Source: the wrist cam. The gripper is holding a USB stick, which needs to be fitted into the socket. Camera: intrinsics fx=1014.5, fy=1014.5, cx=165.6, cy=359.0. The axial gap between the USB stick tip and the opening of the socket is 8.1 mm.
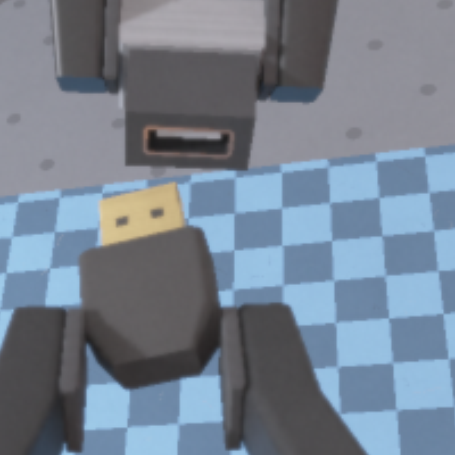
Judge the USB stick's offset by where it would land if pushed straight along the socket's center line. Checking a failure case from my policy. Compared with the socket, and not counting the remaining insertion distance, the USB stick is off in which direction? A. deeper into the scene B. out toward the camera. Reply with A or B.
A

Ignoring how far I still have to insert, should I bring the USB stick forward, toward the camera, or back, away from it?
I should bring it forward.

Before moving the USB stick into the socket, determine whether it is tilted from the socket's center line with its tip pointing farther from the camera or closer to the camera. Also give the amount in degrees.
7° farther

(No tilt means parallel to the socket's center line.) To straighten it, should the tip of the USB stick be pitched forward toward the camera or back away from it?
The tip should be pitched forward toward the camera.

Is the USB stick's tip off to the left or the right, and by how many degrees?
The left, 6°

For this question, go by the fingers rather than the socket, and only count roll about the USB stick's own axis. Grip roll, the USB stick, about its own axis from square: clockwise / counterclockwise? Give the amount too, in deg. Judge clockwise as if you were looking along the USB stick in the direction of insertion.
14° counterclockwise

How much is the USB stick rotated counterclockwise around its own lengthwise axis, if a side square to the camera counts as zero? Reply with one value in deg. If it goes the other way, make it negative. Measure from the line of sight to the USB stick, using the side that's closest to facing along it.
10

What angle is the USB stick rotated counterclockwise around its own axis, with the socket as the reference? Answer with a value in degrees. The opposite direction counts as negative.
16

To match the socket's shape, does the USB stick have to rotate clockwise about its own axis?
yes

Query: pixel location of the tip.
(140, 200)

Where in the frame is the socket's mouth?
(188, 142)

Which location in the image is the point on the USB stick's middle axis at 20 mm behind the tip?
(151, 301)

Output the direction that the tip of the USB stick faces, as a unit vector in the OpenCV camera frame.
[-0.09, -0.80, 0.60]

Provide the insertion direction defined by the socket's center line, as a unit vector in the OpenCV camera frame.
[0.03, -0.86, 0.51]

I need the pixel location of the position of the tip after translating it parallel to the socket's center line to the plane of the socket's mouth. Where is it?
(142, 159)
